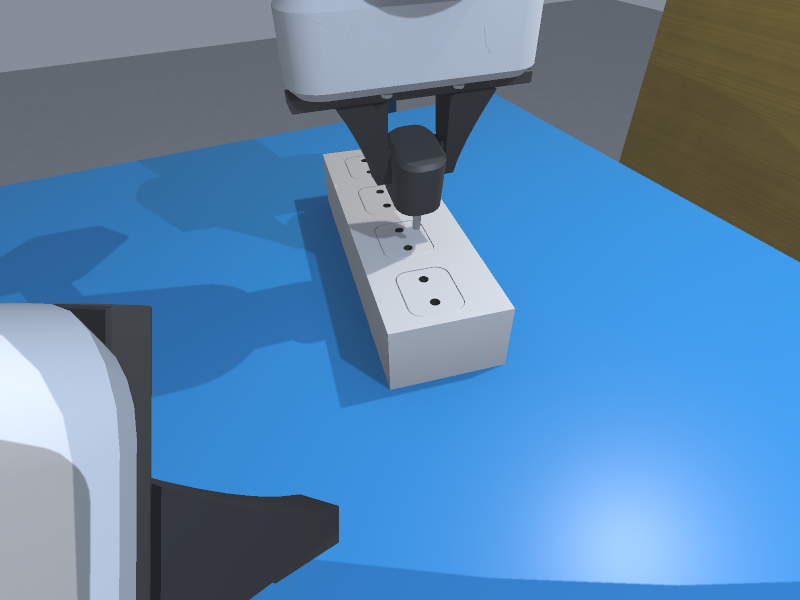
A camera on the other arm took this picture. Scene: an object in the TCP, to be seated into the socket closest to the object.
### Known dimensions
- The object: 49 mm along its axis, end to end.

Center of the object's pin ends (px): (410, 216)
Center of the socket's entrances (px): (403, 238)
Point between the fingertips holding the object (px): (412, 175)
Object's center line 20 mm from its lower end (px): (412, 189)
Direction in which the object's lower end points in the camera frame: [-0.04, 0.58, 0.81]
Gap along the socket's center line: 1.33 cm
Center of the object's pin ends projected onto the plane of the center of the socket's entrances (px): (410, 235)
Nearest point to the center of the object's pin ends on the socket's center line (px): (403, 219)
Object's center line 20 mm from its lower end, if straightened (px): (410, 184)
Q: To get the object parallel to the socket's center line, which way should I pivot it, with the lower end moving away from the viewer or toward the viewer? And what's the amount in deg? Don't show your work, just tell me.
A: Toward, 14°
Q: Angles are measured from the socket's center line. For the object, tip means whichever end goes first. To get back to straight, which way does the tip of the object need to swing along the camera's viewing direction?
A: Toward the camera
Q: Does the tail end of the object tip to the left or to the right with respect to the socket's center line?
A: Right
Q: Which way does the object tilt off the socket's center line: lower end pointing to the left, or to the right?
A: Left
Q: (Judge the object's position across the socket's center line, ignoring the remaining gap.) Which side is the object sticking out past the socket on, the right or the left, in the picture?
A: right
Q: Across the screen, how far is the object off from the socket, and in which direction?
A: 4.1 mm to the right
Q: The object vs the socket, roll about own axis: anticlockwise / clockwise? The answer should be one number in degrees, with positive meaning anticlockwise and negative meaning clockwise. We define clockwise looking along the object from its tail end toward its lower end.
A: +3
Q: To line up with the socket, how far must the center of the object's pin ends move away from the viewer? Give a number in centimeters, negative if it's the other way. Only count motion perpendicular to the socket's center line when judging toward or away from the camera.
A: -0.31
